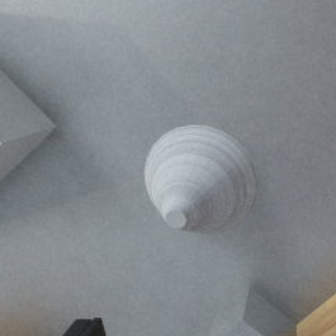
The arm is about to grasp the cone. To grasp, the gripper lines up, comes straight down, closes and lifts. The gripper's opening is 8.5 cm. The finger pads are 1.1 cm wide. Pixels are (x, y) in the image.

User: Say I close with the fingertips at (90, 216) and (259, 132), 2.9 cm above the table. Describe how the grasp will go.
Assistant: It slips out as the fingers close.
